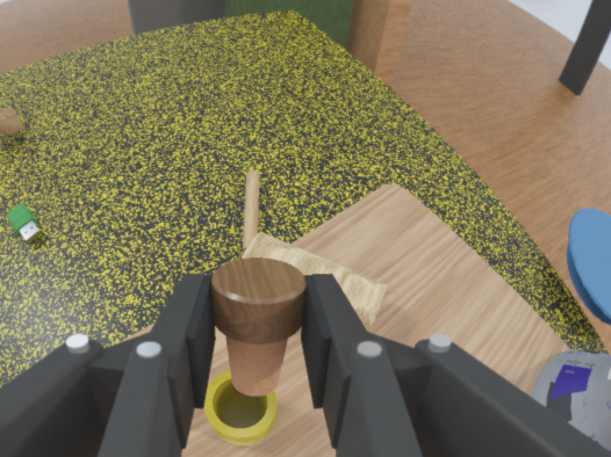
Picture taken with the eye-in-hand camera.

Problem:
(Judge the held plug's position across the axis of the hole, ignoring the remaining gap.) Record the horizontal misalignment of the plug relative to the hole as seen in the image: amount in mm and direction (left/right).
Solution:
5 mm right
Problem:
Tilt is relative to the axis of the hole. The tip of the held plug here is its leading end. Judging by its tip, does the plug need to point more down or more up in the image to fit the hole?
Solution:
up
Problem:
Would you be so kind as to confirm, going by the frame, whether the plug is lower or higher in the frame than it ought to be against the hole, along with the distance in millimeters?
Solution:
Higher, 6 mm
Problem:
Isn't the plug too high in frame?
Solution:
Yes
